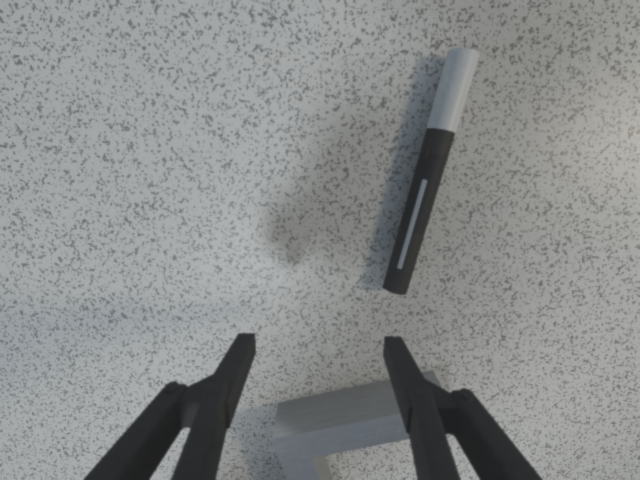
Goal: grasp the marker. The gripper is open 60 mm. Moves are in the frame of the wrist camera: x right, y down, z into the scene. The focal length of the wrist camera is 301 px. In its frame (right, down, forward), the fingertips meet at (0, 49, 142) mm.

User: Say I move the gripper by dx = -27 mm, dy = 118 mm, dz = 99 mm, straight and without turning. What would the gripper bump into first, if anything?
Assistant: The L-shaped solid steel block

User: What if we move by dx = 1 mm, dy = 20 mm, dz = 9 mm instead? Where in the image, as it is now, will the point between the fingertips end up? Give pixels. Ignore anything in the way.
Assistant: (321, 377)

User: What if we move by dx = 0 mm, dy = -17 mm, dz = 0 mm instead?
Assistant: (319, 308)

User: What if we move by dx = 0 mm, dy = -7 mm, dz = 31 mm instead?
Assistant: (319, 314)

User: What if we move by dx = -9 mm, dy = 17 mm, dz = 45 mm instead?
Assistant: (305, 347)

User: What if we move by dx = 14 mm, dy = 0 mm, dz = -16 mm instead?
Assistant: (353, 358)

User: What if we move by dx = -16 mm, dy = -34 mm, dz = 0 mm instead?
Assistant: (286, 272)

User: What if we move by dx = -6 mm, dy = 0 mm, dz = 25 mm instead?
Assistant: (309, 329)

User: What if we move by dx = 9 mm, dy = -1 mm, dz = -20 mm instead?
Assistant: (342, 359)
